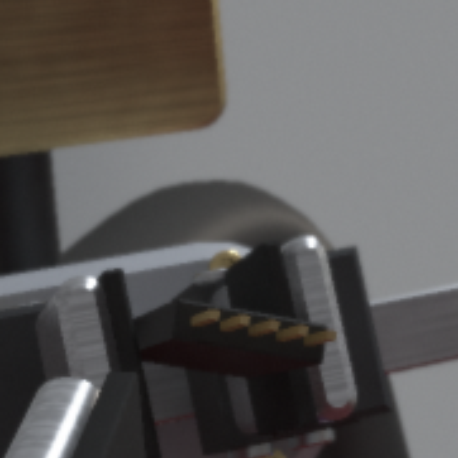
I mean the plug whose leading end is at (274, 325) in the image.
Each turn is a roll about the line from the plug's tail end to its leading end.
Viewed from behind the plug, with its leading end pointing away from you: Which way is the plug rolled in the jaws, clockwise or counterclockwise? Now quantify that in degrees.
counterclockwise, 20°
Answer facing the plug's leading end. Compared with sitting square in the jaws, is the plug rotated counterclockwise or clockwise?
clockwise
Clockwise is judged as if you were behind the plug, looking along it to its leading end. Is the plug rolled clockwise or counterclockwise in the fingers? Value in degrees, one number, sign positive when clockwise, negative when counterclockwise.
-20
